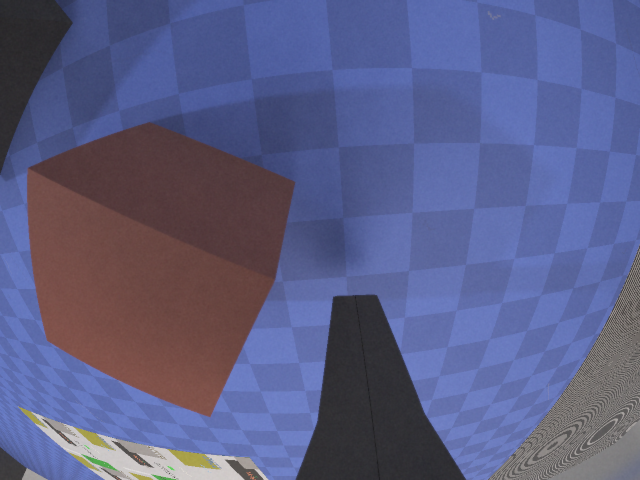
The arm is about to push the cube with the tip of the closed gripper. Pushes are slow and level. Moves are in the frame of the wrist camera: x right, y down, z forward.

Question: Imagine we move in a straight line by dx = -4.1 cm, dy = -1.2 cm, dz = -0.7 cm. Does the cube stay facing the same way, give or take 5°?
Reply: No
